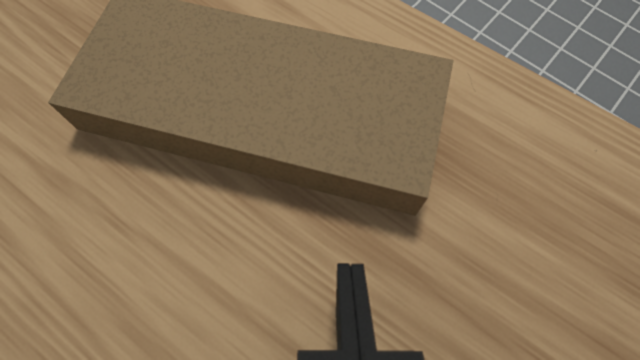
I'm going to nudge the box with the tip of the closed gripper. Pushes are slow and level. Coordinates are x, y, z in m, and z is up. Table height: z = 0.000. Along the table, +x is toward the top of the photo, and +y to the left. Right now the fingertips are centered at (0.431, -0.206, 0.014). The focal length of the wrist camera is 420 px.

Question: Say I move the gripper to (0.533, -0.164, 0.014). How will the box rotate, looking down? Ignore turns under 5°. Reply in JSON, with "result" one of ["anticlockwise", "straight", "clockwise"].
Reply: {"result": "anticlockwise"}
